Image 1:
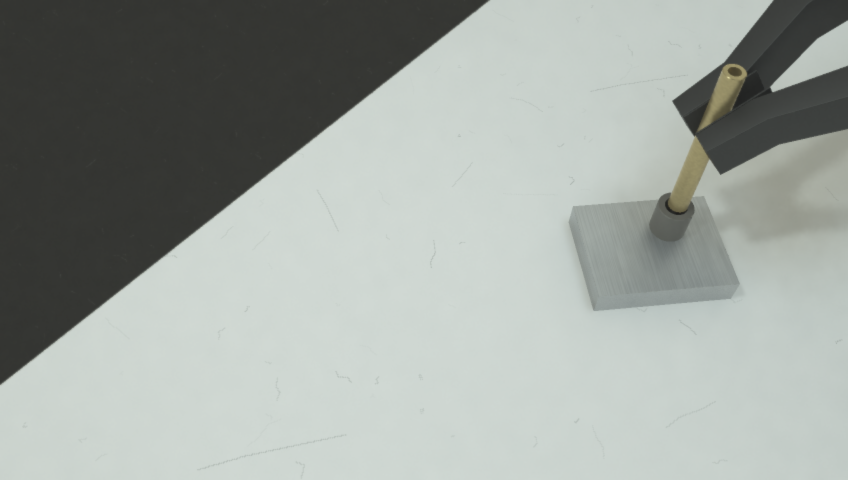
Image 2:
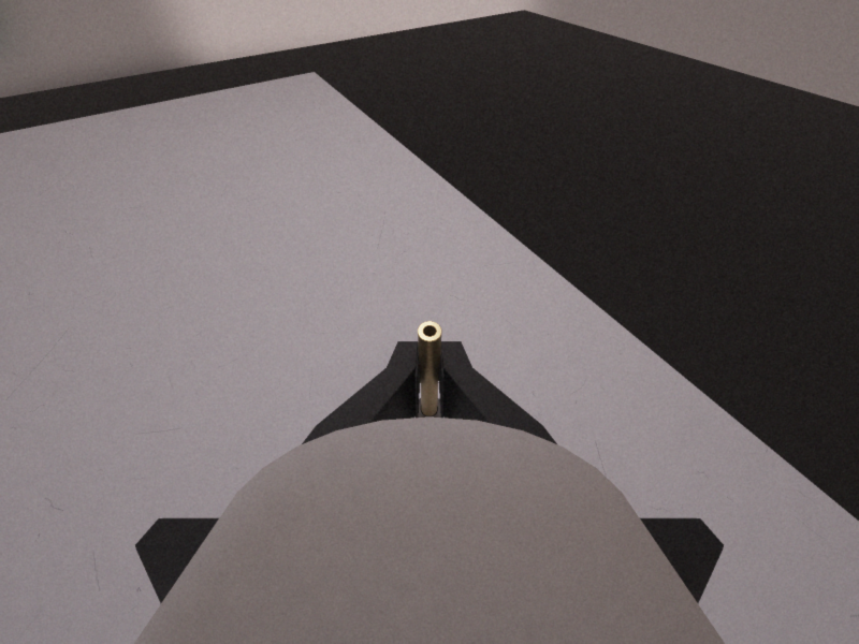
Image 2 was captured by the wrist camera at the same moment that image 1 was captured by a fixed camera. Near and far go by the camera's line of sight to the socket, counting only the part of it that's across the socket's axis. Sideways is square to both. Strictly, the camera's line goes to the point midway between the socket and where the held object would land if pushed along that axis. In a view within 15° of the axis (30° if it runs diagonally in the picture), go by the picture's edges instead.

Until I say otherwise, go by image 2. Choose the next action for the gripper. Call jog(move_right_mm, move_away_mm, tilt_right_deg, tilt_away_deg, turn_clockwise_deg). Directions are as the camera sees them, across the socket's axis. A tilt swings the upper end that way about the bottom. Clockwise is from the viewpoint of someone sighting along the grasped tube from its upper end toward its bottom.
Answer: jog(0.0, 0.4, 0, 0, 0)
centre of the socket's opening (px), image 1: [676, 206]
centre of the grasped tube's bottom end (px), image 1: [677, 204]
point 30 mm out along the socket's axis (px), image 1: [696, 161]
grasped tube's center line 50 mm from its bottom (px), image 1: [711, 125]
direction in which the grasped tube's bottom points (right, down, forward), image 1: [-0.03, 0.59, 0.81]
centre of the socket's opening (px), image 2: [429, 408]
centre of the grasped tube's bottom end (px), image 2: [429, 408]
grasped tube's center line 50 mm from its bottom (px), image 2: [429, 367]
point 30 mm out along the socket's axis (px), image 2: [429, 386]
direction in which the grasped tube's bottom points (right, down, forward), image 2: [0.00, 0.59, 0.81]
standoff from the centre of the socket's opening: 1.1 mm
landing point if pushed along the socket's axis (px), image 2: [429, 409]
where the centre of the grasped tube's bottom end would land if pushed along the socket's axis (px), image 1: [677, 205]

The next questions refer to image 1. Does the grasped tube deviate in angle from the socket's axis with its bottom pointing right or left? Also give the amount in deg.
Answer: 0°

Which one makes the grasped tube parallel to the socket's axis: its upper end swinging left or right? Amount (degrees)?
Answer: 0°
